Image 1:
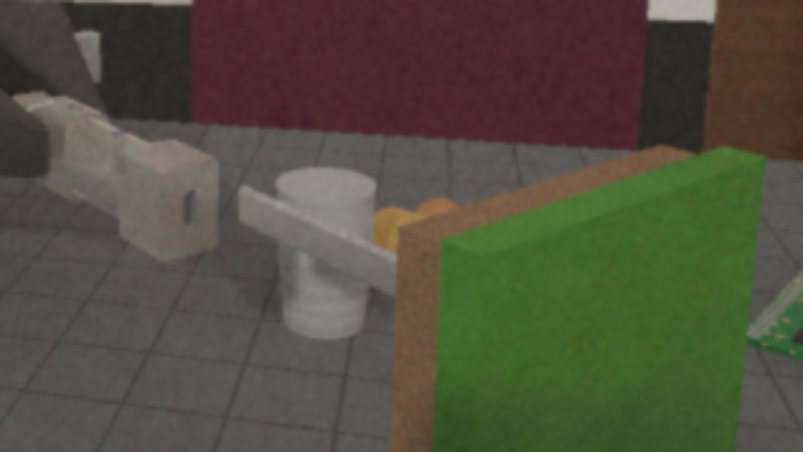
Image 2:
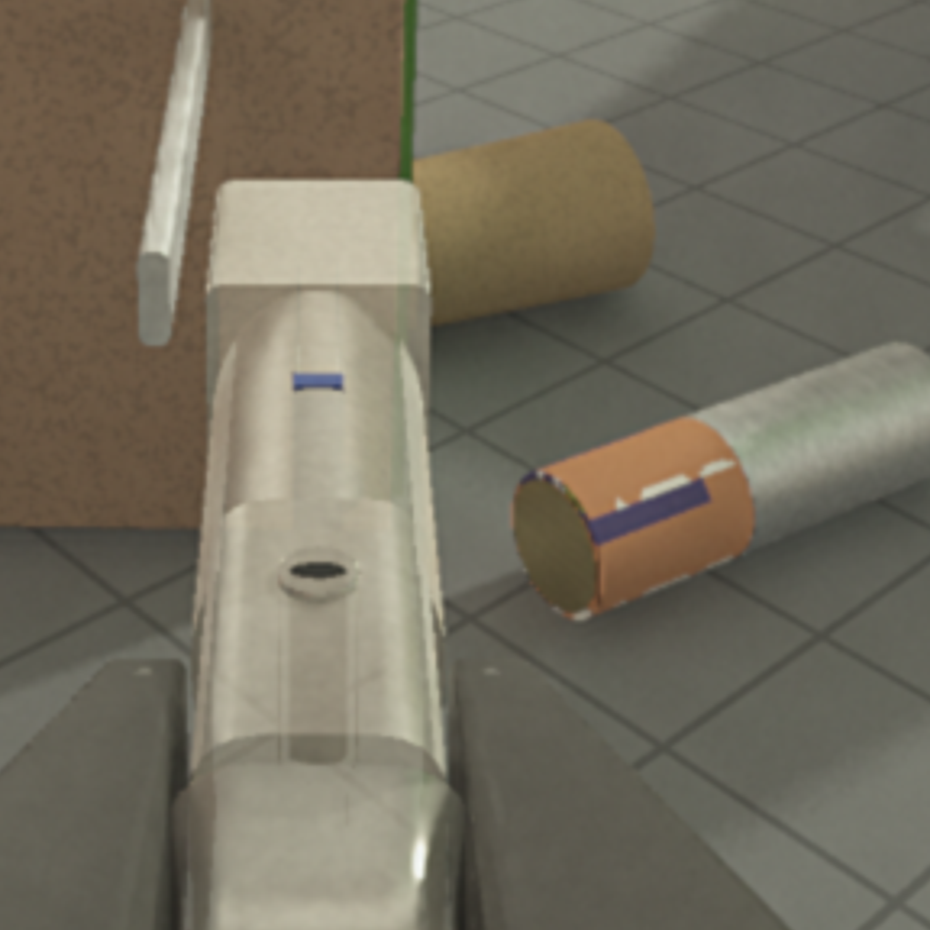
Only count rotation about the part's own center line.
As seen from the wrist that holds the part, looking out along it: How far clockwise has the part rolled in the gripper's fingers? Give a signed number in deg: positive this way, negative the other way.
0
